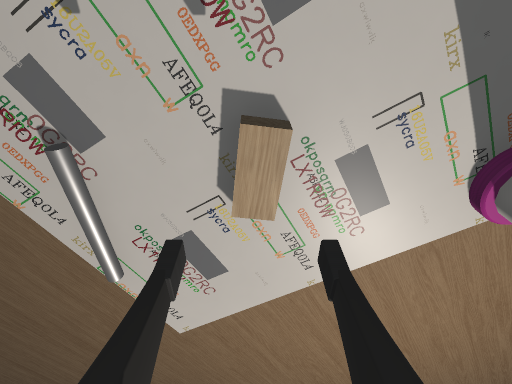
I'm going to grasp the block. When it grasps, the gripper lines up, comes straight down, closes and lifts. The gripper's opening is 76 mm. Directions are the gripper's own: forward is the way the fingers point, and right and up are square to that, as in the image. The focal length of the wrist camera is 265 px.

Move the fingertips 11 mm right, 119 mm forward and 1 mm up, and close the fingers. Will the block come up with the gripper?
Yes

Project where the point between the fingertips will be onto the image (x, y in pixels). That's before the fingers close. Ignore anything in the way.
(264, 159)

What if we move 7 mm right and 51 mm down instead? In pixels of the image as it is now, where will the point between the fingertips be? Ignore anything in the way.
(262, 306)

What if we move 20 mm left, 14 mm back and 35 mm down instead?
(217, 310)

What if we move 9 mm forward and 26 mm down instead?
(252, 270)

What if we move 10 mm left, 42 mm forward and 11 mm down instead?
(239, 219)
